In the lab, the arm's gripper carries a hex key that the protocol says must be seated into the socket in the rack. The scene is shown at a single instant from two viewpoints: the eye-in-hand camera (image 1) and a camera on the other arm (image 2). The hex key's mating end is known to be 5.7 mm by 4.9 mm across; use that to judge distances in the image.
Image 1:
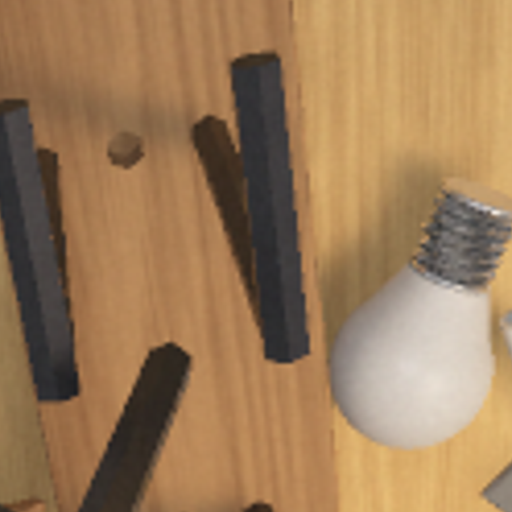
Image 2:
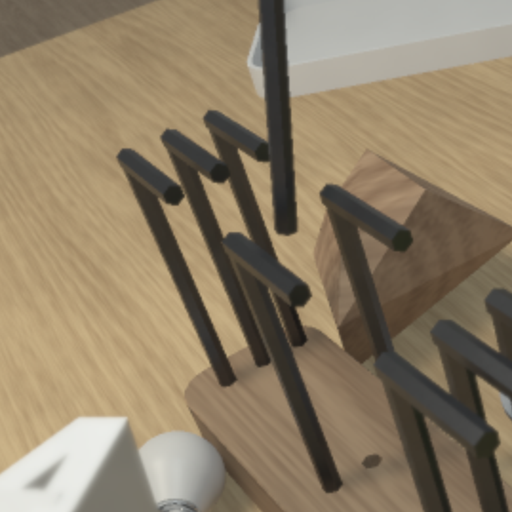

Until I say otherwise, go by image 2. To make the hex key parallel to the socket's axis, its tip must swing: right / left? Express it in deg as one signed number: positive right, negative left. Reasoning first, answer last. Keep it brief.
Tip at (286, 232)
30 mm back along its center line: (277, 101)
If it were straight, that would be at (243, 112)
The difference has a component of 35.6 px right
At about 4.71 px/mm, that's 35.6 / 4.71 = 7.6 mm
Its tail end leans asin(7.6 / 30) = 15° that way, so its tip points left
Final answer: +15
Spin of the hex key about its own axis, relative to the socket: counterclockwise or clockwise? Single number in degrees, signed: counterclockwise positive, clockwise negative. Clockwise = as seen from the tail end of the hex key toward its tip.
-14
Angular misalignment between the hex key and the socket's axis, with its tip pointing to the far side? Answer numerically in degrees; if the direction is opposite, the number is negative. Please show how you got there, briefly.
If it were straight, the hex key would be seen about 62° from end-on
It's seen about 68° from end-on
Its tail end leans 68 - 62 = 6° to the far side, so its tip points to the near side
Final answer: -6
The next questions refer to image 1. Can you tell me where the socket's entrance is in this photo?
(125, 150)
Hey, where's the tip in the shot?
(170, 362)
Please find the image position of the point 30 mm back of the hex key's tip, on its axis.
(115, 495)
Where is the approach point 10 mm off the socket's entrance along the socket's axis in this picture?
(129, 170)
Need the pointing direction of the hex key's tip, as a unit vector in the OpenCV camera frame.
[0.23, -0.57, 0.79]
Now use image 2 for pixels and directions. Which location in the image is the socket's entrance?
(372, 461)
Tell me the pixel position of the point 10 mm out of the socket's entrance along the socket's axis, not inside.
(362, 434)
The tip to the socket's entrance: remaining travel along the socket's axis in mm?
71.8 mm
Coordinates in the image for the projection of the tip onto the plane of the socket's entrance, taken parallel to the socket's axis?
(365, 455)
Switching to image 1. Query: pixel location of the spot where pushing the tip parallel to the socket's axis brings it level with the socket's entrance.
(129, 172)
